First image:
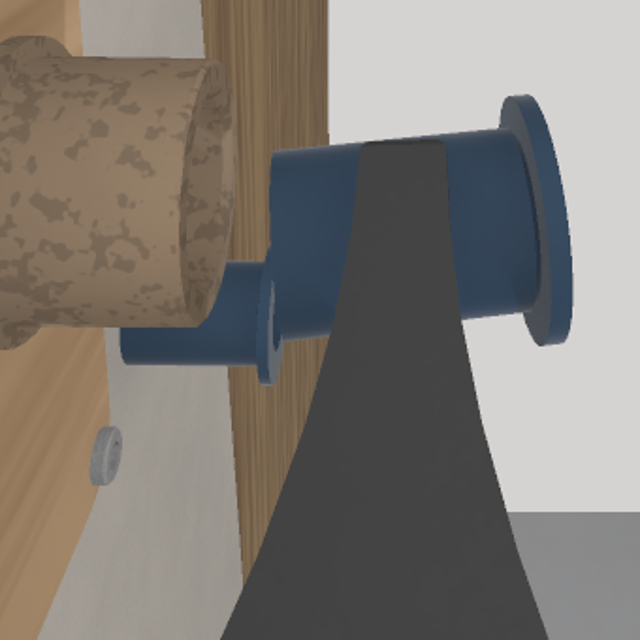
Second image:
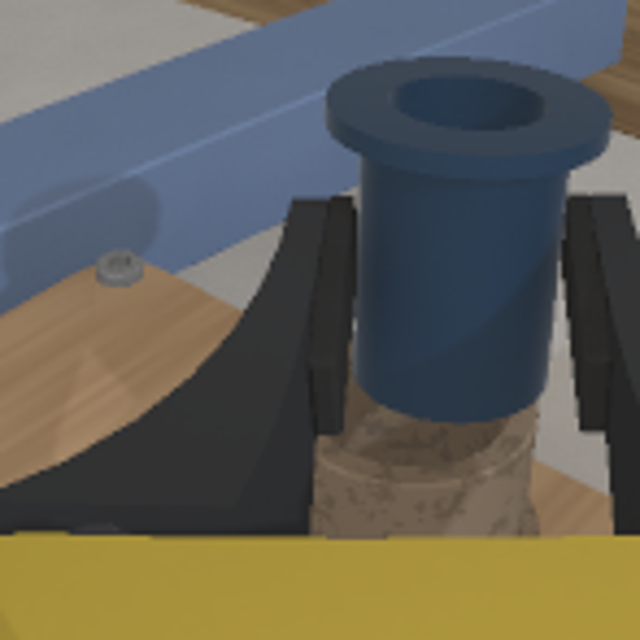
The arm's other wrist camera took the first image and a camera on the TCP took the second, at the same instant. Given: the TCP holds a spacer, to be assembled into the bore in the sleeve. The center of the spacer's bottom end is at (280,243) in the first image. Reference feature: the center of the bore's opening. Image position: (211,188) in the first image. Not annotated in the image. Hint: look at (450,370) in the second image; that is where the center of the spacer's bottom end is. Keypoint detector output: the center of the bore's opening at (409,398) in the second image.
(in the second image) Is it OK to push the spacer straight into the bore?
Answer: Not yet. Tilt the spacer's tail end 7° to the near side, pivoting on its leading end. Shift the spacer 4 mm left and 4 mm to the far side. Then guide it straight in.
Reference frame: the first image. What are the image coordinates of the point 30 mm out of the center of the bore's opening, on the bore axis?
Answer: (515,191)
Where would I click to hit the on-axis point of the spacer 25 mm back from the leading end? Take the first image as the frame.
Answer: (528,215)
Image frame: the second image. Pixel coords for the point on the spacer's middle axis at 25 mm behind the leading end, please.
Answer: (468,116)
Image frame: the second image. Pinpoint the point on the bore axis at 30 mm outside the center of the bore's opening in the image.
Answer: (427,124)
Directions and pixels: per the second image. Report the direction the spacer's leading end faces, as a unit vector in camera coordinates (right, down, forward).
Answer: [-0.06, 0.91, 0.42]
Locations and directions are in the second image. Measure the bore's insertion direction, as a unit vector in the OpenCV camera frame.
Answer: [-0.07, 0.85, 0.53]
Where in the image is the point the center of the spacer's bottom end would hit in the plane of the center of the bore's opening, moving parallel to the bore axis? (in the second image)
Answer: (445,426)
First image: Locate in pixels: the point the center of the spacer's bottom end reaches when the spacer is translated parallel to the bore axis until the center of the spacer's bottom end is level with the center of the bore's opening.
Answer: (211,242)
